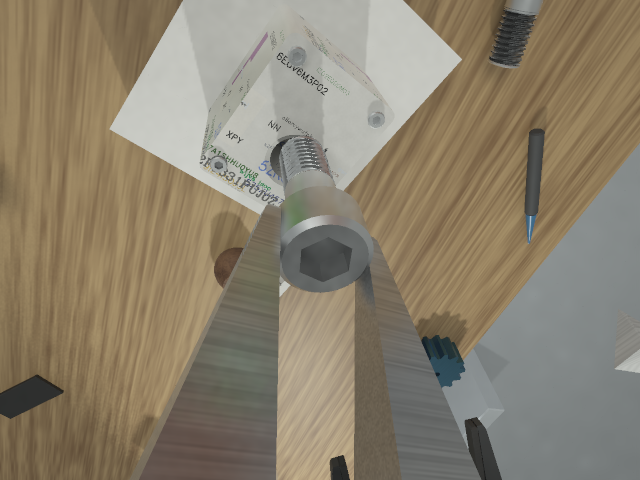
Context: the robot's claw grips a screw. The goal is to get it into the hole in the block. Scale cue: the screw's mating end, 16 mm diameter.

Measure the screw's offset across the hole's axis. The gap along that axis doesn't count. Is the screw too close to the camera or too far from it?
Too close
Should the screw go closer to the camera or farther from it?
Farther
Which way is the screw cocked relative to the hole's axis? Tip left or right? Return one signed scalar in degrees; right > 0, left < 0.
0
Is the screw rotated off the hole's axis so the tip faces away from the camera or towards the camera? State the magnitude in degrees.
Towards, 1 degree
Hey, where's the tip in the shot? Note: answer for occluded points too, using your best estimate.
(302, 156)
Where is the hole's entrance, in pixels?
(293, 162)
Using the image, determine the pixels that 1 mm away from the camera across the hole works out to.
2.6
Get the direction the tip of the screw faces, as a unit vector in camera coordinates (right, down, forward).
[-0.13, -0.60, 0.79]
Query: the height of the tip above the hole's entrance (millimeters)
1.1 mm
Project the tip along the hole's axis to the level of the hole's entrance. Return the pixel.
(301, 154)
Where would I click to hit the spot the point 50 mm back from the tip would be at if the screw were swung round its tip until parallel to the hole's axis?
(321, 243)
